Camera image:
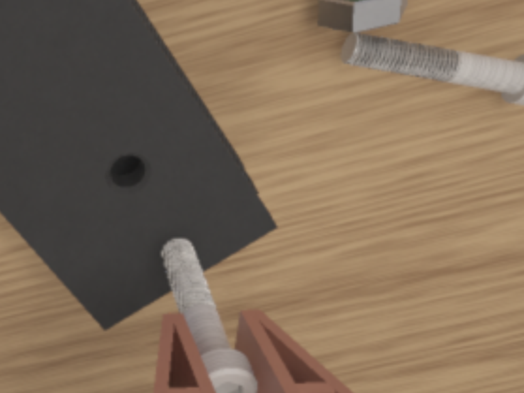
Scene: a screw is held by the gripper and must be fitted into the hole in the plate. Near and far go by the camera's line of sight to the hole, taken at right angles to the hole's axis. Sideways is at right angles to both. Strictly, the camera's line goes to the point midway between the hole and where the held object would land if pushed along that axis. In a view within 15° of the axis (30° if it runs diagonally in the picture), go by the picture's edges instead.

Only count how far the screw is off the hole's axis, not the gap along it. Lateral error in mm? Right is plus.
5.2 mm
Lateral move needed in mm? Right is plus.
-5.2 mm
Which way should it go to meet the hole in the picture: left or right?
Left
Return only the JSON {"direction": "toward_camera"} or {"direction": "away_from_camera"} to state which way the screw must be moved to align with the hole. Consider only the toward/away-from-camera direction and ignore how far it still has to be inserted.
{"direction": "toward_camera"}
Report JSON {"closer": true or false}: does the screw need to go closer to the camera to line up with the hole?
{"closer": true}
